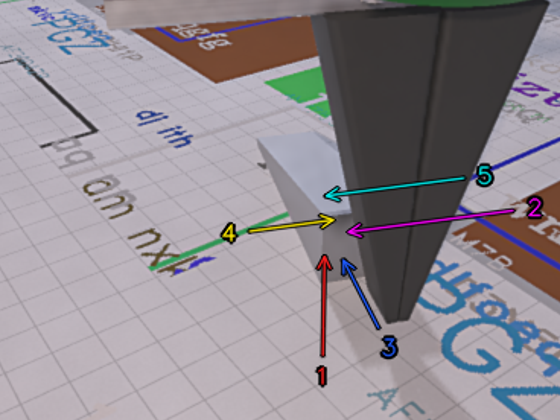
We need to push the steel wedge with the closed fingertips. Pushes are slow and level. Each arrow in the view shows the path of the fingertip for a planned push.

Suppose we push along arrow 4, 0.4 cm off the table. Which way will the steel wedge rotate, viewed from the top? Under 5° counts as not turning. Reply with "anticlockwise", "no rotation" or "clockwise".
anticlockwise

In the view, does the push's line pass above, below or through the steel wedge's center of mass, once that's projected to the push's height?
Below it

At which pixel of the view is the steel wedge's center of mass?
[326, 197]

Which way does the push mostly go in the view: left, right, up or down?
right

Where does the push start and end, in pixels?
From [249, 231] to [333, 219]
